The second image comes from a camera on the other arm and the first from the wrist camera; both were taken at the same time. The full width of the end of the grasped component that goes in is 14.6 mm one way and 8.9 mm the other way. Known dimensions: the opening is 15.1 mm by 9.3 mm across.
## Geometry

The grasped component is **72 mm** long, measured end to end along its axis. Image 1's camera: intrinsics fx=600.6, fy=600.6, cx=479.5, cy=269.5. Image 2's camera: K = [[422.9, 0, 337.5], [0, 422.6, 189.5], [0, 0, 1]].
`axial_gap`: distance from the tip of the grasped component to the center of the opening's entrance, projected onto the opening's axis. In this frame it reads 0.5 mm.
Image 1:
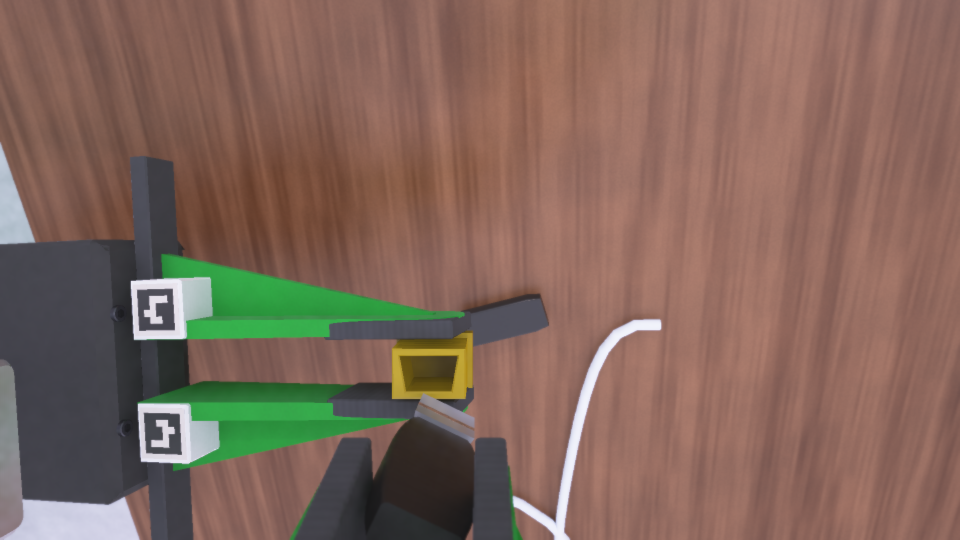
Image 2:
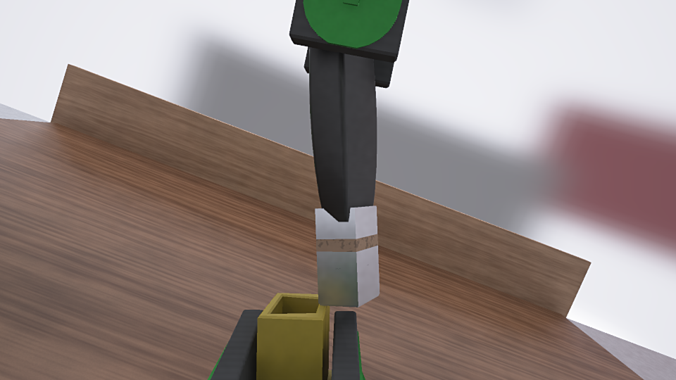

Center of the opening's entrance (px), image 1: (428, 374)
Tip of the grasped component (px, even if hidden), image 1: (441, 420)
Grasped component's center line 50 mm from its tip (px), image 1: (426, 486)
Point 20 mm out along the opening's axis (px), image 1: (420, 392)
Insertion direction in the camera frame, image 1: [0.01, -0.04, 1.00]
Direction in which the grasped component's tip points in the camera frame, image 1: [-0.01, 0.02, 1.00]
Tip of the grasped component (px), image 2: (351, 299)
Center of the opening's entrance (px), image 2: (297, 304)
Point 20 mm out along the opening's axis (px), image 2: (299, 213)
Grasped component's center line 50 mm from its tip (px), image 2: (343, 80)
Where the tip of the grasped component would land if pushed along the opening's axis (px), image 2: (351, 301)
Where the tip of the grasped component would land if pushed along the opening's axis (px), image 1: (441, 419)

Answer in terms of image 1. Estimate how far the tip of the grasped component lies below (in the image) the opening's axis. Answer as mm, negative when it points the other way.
12.0

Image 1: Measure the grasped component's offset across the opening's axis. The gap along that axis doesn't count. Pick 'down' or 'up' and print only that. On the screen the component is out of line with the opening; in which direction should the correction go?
up

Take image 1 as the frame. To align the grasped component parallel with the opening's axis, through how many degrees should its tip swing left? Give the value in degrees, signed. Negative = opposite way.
-1

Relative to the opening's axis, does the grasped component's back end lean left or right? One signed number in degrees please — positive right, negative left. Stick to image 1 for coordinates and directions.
1

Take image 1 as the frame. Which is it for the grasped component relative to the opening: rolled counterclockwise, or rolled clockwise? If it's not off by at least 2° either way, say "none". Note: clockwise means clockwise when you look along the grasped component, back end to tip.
Clockwise

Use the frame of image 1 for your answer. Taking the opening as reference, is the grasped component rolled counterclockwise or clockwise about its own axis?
Clockwise

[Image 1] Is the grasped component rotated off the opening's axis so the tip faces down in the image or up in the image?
Down
